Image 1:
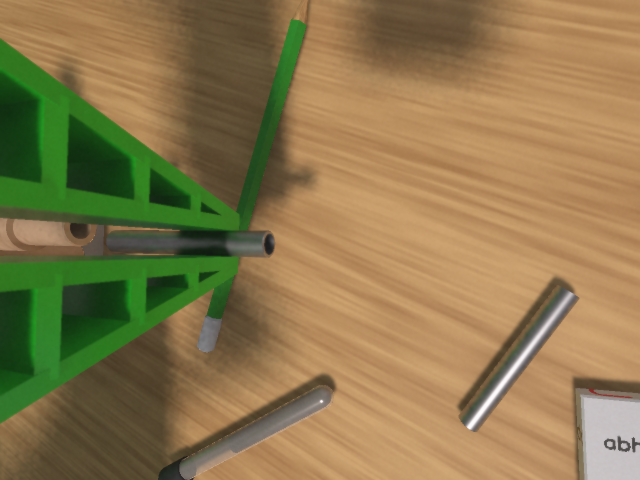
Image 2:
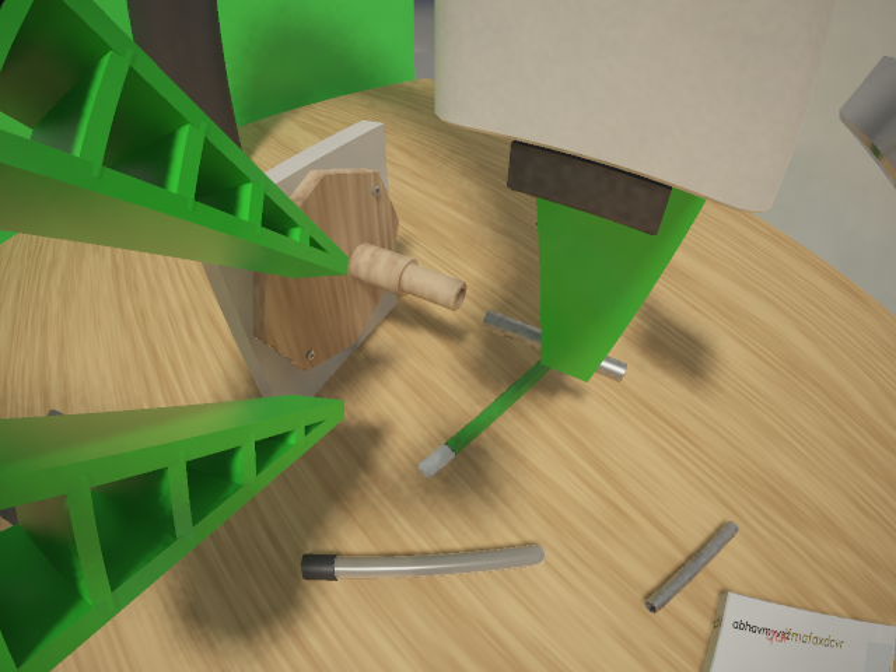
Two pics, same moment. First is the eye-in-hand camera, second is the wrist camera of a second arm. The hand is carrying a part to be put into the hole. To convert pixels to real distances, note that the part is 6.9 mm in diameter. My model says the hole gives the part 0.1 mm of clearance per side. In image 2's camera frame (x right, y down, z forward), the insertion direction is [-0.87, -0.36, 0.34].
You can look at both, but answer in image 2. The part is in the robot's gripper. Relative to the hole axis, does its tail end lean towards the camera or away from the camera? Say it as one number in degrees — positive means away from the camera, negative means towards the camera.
0
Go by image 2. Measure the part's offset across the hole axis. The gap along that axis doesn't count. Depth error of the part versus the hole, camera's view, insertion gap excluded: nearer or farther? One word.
nearer
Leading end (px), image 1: (116, 241)
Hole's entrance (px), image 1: (80, 227)
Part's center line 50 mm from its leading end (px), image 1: (260, 244)
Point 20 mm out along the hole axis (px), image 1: (129, 227)
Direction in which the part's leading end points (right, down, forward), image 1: [-0.93, -0.01, 0.36]
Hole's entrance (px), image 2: (460, 296)
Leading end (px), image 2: (486, 319)
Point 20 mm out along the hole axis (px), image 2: (509, 315)
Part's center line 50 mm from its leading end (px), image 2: (617, 370)
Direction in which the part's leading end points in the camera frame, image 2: [-0.87, -0.36, 0.34]
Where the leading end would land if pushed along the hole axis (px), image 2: (454, 306)
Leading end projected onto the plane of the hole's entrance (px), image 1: (85, 240)
